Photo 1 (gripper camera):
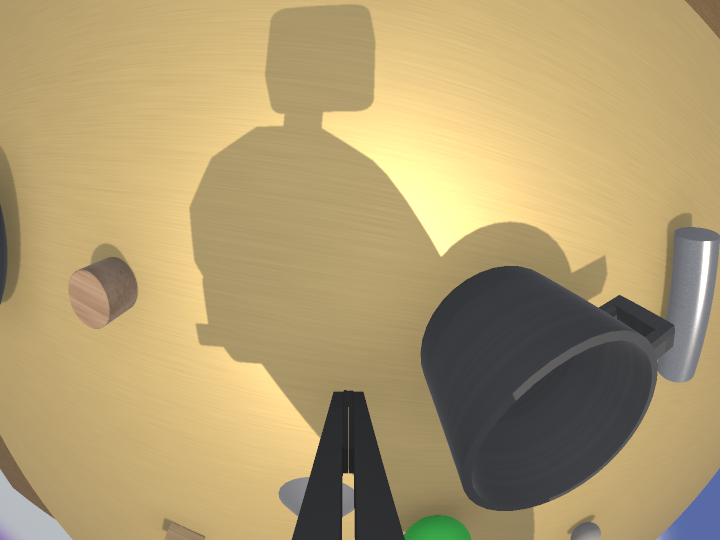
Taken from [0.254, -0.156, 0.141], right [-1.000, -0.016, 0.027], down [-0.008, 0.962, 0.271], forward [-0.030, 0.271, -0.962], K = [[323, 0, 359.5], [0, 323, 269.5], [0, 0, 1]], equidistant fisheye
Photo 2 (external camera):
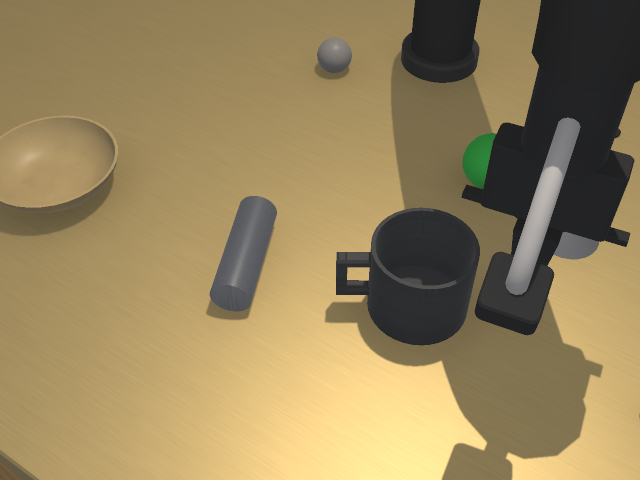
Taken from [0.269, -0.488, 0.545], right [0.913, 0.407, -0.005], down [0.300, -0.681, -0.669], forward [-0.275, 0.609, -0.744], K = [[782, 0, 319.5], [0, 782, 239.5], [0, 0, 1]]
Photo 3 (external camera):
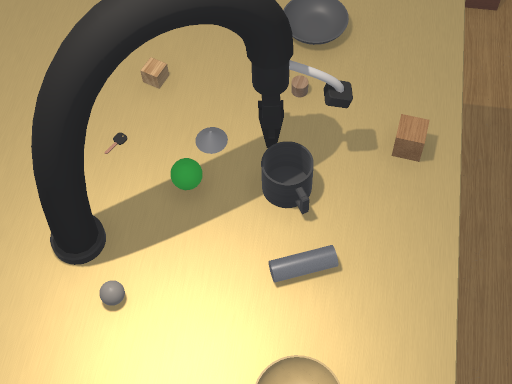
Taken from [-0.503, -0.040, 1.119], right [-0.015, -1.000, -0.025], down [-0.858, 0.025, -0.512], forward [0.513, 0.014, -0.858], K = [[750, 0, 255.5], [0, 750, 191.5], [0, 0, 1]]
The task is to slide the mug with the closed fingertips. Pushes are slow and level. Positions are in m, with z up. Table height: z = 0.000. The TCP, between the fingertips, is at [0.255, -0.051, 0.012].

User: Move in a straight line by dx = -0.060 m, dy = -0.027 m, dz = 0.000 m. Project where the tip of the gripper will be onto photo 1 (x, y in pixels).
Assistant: [472, 354]

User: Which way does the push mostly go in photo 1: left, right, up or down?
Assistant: right

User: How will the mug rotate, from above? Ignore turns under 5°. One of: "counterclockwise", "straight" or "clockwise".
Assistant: clockwise
